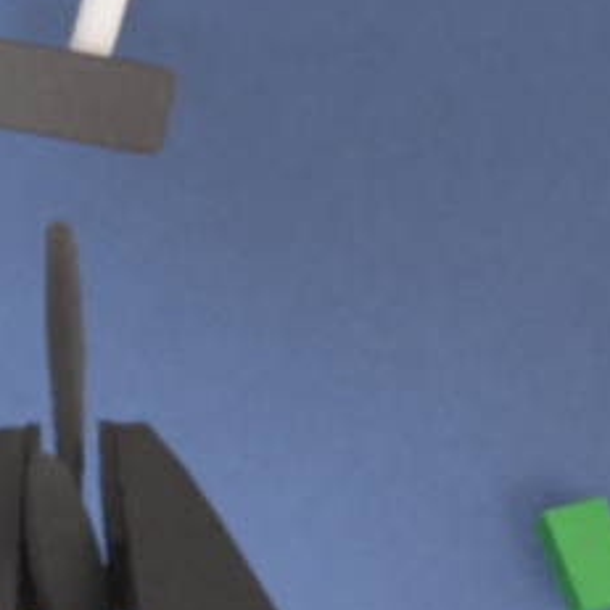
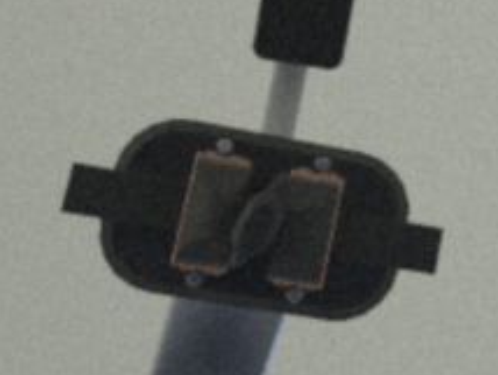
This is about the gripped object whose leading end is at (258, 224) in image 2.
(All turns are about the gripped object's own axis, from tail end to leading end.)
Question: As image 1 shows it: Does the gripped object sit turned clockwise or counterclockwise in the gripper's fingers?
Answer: Counterclockwise

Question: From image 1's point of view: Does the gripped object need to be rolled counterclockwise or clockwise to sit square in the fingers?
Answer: Clockwise

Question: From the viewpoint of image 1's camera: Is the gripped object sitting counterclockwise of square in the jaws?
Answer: Yes
